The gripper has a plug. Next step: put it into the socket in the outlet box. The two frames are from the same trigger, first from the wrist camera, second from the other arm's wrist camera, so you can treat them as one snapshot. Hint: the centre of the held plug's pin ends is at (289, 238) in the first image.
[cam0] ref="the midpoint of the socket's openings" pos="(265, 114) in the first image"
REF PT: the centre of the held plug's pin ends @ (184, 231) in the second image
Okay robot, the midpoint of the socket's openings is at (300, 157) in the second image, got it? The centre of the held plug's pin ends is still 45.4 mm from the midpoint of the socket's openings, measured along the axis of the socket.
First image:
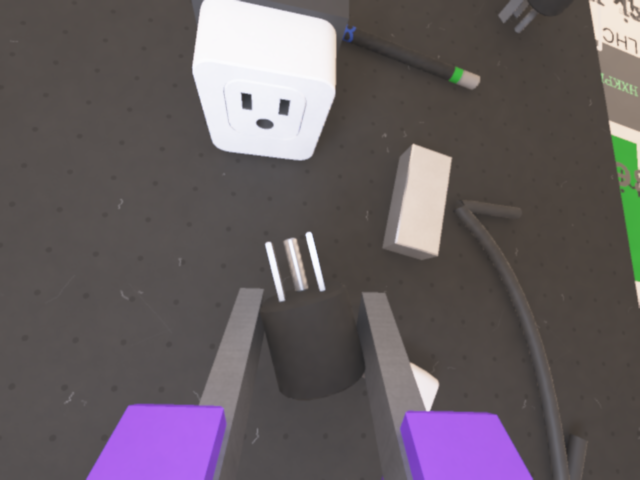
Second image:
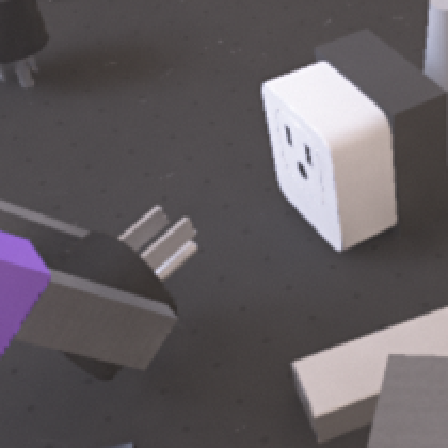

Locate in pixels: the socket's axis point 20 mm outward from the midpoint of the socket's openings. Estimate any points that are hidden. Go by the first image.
(261, 165)
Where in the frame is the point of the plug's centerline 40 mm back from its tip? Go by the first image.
(317, 355)
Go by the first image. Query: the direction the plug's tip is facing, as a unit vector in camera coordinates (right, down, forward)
[-0.24, -0.97, 0.01]
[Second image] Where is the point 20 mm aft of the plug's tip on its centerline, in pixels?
(133, 276)
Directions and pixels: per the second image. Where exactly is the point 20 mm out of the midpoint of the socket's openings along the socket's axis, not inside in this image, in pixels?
(245, 180)
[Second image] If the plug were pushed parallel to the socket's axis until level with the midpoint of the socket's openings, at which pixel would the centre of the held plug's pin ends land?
(316, 172)
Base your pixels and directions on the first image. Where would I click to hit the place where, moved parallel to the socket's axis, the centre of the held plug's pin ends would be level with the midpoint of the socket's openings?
(295, 117)
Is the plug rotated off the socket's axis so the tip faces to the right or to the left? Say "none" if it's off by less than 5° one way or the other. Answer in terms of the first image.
Left
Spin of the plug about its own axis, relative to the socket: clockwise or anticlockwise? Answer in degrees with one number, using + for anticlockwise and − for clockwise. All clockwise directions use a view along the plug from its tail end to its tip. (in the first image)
9
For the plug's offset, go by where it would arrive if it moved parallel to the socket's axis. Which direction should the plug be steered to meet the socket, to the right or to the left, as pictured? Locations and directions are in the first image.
It should be steered to the left.
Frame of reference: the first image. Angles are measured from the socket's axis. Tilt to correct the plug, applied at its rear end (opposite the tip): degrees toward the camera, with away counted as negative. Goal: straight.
8°
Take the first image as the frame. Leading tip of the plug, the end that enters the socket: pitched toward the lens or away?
Toward the lens
